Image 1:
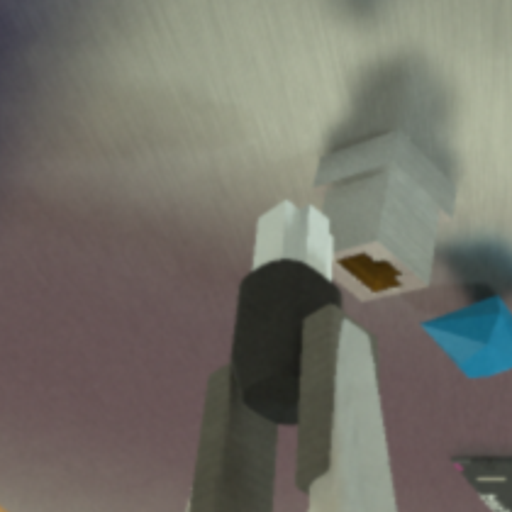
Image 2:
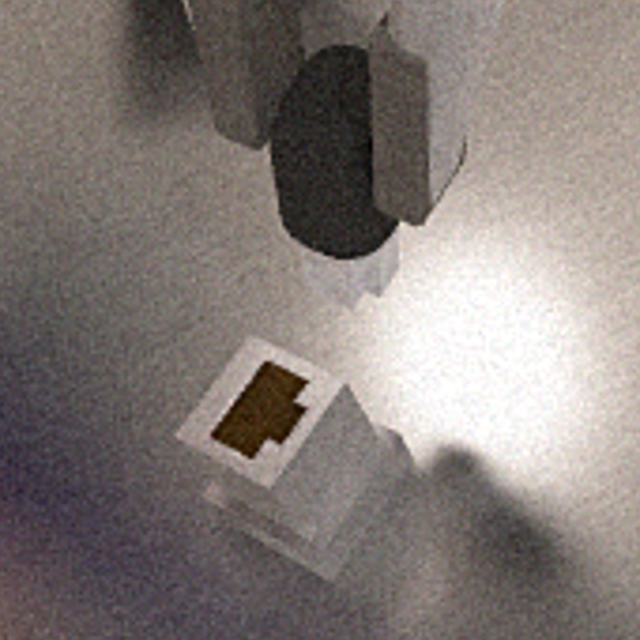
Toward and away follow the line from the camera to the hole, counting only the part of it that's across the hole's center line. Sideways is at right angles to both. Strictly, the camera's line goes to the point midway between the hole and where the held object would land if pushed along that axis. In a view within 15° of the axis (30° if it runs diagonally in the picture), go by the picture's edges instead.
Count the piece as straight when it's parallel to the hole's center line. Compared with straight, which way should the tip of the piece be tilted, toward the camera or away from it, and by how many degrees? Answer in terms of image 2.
Toward the camera, 12°
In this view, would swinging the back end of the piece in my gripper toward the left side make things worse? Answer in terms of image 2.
No
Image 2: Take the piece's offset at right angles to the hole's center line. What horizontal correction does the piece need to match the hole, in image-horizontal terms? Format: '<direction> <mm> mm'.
left 19 mm
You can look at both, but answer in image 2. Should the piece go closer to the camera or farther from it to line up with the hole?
Closer
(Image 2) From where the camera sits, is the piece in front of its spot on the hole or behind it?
behind
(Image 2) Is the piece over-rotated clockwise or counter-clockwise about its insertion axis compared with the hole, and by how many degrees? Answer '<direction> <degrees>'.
counter-clockwise 4
